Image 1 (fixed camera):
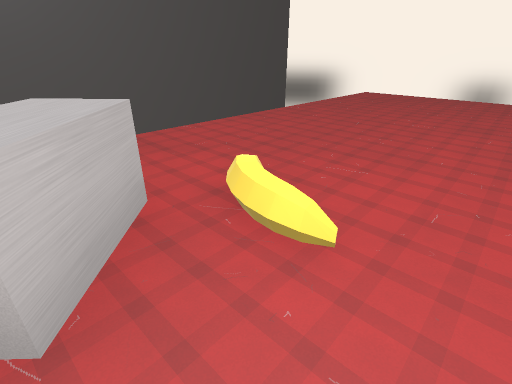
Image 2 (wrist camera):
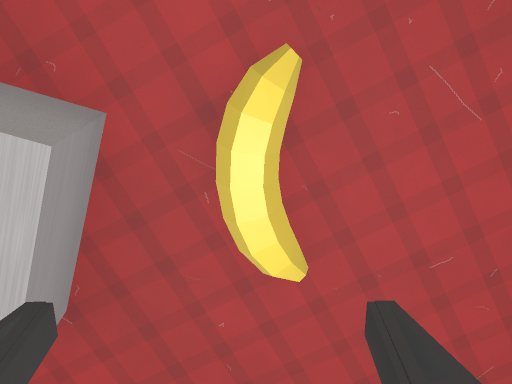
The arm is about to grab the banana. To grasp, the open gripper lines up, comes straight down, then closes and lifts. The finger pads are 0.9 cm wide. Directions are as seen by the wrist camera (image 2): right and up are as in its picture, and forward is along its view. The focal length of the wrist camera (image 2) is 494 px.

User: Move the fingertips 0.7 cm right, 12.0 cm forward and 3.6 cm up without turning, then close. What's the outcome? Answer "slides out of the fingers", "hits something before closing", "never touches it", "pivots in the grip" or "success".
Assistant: success

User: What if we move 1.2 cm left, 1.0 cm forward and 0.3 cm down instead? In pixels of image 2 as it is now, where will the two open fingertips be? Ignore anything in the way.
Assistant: (23, 319) and (307, 318)

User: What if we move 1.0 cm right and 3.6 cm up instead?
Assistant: (100, 158) and (409, 157)

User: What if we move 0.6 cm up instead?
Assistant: (56, 291) and (365, 290)
